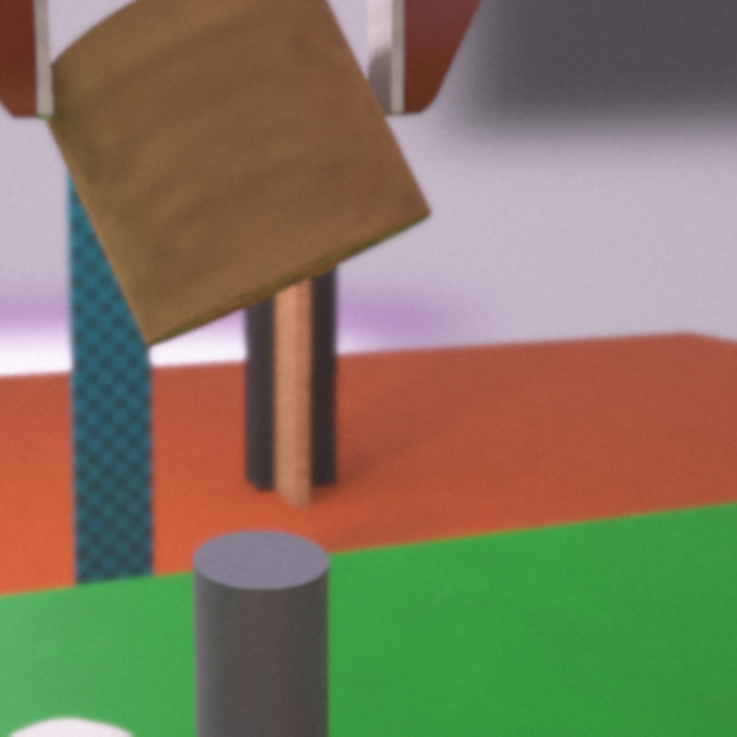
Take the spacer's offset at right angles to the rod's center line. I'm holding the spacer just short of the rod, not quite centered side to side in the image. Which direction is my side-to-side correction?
Leftward.

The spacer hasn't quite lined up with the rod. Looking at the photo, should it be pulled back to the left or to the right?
It should be pulled back to the left.

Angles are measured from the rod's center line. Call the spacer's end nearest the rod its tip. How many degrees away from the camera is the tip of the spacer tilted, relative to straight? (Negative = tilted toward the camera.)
-10°

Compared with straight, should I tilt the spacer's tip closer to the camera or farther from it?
Farther from the camera.

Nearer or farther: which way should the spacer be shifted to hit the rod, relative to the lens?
Farther

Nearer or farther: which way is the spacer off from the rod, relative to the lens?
Nearer

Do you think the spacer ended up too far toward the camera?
Yes

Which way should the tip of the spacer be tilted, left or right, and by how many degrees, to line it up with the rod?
Left, 25 degrees
